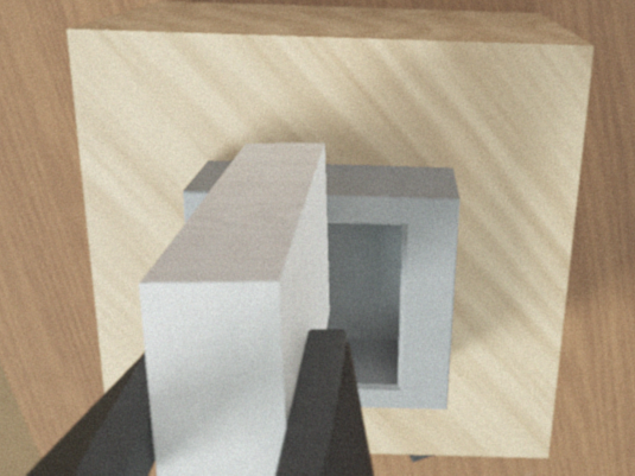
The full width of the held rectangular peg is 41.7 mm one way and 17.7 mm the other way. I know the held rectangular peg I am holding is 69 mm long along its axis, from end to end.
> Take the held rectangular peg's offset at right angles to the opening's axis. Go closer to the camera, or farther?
Farther.
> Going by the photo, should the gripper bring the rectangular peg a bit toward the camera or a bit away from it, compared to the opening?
A bit away from the camera, 18.4 mm.
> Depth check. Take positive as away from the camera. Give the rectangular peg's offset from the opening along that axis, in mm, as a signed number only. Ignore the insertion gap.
-18.4
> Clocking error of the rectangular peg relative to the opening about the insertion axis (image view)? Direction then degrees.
CCW 2 deg
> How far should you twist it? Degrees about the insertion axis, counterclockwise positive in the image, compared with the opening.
-2
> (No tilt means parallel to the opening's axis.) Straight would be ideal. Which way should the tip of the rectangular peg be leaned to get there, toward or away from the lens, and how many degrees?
Toward the lens, 3°
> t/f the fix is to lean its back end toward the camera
false
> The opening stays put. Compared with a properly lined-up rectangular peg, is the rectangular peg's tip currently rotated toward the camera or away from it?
The tip is rotated 3° away from the camera.
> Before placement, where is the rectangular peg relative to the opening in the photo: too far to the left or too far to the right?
It's too far to the left.
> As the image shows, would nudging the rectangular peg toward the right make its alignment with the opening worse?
No
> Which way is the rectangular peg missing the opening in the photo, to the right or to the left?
It's missing it to the left.
